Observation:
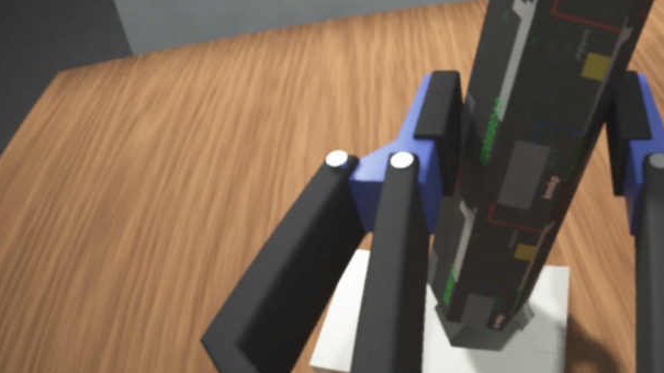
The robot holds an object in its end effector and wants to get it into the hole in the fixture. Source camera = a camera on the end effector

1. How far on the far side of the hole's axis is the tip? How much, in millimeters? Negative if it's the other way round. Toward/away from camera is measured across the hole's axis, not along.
0.4

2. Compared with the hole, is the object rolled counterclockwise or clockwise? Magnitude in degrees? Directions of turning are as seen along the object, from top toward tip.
counterclockwise, 4°

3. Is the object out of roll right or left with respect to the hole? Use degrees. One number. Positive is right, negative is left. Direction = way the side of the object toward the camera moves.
4

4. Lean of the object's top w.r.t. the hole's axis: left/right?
right

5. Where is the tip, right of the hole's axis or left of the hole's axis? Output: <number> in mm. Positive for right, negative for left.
-1.0
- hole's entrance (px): (483, 311)
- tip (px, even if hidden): (477, 290)
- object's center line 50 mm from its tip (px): (509, 191)
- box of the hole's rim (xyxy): [435, 275, 532, 351]
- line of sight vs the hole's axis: 34°
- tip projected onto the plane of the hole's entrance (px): (480, 311)
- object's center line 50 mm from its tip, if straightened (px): (462, 190)
